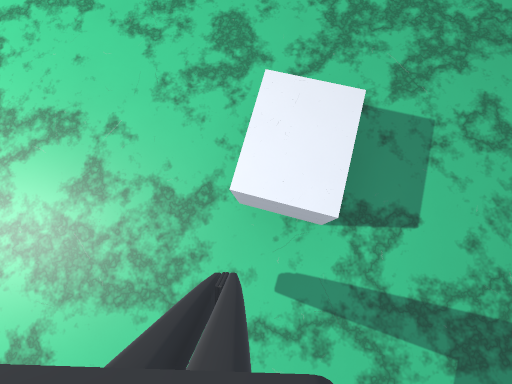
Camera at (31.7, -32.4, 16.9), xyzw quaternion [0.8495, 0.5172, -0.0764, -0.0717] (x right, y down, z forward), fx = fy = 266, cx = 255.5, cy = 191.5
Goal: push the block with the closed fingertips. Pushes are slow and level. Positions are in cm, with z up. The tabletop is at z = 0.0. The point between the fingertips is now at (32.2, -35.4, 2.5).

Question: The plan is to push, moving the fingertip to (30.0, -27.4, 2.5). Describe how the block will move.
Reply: It slides, and turns counterclockwise by about 35° (seen from above).
